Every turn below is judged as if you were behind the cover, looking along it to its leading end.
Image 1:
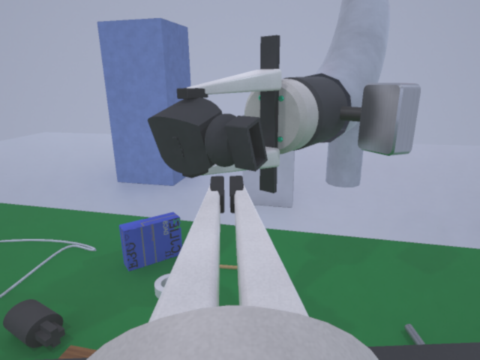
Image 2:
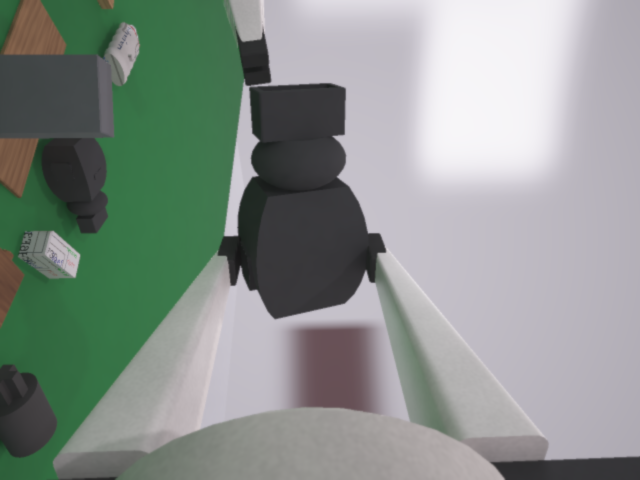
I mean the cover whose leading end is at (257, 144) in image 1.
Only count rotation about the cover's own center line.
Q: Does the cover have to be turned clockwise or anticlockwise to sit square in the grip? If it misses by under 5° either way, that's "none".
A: Anticlockwise
